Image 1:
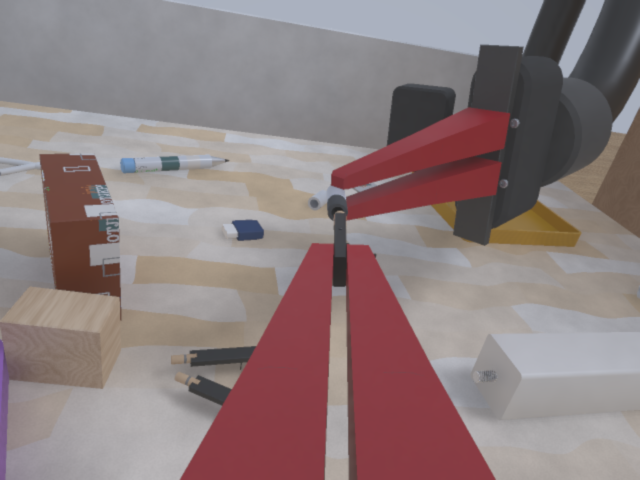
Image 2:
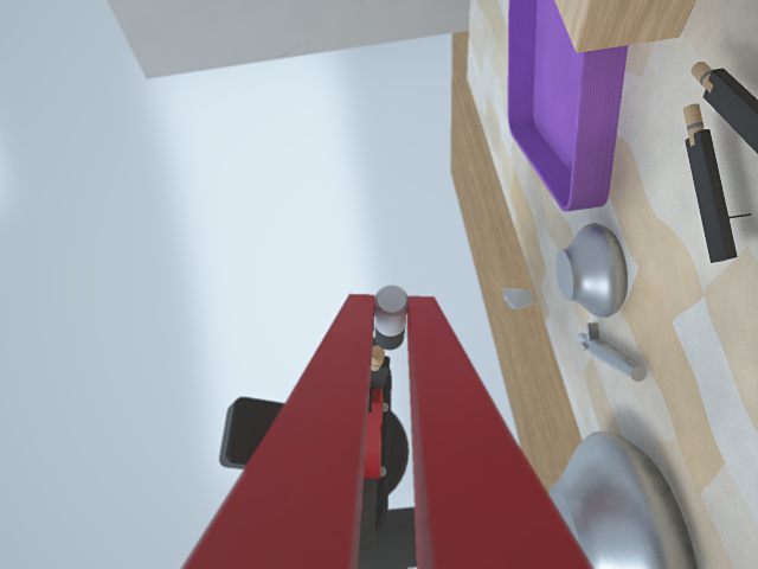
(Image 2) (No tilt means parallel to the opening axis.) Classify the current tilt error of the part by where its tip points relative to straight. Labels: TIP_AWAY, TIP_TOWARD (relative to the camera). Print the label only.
TIP_TOWARD

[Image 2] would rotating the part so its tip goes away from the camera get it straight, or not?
yes

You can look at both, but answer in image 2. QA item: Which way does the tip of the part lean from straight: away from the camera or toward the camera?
The tip leans 2.6° toward the camera.

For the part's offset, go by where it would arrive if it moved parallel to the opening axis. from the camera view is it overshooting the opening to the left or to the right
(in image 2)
to the left

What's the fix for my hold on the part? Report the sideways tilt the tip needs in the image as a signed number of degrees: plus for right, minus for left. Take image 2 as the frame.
-3.6°

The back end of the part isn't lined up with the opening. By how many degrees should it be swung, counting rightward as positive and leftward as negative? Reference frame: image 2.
+3.6°

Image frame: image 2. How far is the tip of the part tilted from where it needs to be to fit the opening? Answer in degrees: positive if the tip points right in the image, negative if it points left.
+3.6°
